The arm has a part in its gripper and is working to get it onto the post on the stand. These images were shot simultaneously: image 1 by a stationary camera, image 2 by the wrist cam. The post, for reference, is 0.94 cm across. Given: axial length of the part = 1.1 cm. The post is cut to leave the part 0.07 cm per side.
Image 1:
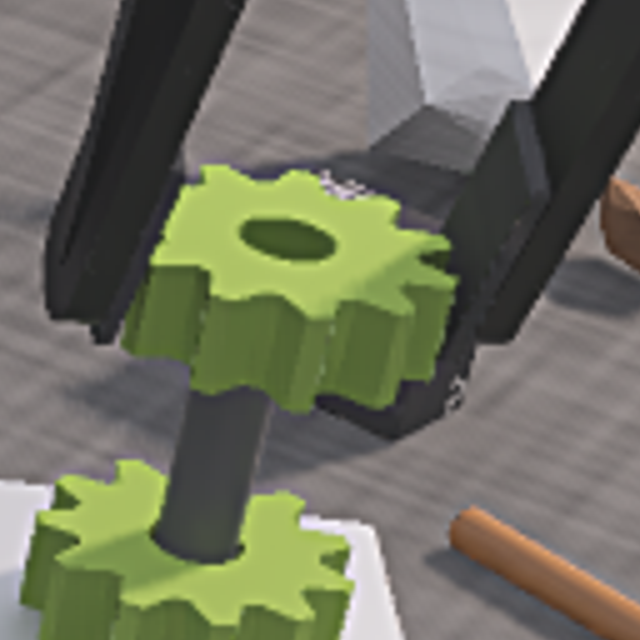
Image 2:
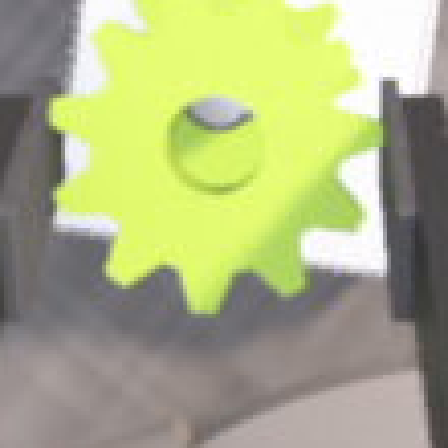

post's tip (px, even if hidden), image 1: (251, 309)
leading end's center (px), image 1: (265, 331)
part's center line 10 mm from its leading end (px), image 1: (284, 250)
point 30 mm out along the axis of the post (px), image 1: (309, 64)
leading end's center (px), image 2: (220, 139)
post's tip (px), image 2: (218, 92)
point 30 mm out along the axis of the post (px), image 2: (202, 101)
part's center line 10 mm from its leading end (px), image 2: (215, 144)
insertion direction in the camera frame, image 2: [0.00, -0.04, 1.00]
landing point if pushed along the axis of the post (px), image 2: (220, 139)
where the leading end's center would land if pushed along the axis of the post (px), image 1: (265, 333)
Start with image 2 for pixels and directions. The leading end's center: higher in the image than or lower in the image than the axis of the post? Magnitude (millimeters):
5.5 mm lower
